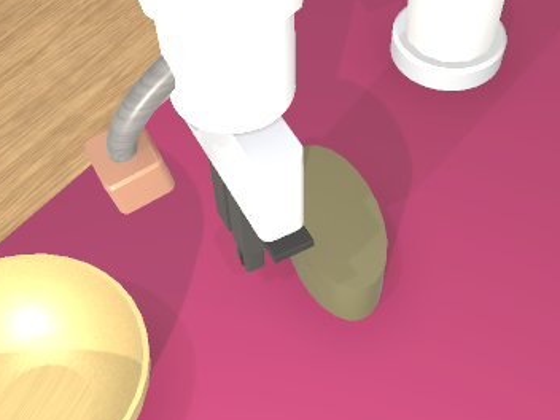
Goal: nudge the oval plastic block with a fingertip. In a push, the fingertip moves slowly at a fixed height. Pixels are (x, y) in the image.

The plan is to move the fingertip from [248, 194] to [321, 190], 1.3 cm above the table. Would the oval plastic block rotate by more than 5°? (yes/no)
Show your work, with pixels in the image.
In the image, it goes mostly right.
The center of mass is at [332, 230]. Projected to the push's height, it's at [332, 237].
The push's line passes above the center of mass.
Pushing right, above the center of mass, turns it clockwise.
Answer: yes
